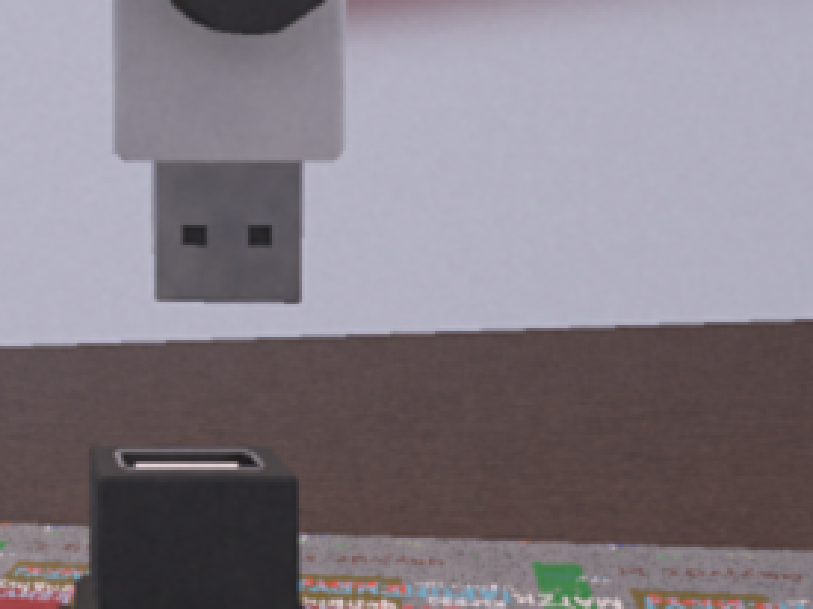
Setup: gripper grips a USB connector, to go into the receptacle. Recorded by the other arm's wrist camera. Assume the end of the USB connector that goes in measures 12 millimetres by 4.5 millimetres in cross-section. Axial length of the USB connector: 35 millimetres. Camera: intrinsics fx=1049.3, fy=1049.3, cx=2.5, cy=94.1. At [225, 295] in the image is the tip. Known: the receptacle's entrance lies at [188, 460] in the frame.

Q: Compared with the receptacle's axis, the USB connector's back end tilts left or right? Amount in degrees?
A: 1 deg right
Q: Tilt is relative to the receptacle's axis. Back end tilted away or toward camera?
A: toward
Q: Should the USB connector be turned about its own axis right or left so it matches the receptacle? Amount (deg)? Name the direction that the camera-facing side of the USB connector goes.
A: 8 deg right
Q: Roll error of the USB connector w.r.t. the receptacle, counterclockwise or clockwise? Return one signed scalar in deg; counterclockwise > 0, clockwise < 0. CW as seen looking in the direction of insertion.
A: -8
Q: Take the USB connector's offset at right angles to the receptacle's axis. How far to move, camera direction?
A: 11.7 mm away from the camera.
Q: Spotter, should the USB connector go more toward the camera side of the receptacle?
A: No
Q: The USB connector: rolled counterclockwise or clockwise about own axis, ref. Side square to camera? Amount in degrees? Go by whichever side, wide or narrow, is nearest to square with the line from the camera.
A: 4 deg counterclockwise
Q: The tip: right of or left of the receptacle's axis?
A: right
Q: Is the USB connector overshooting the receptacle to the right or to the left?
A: right
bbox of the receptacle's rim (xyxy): [118, 452, 261, 467]
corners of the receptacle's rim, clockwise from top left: [118, 452], [248, 452], [261, 467], [124, 467]
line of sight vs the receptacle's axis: 75 deg
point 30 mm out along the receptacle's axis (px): [184, 143]
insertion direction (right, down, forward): [0.00, 1.00, -0.06]
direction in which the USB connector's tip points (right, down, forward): [0.02, 0.99, 0.10]
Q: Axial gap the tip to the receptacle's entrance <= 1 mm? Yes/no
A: no
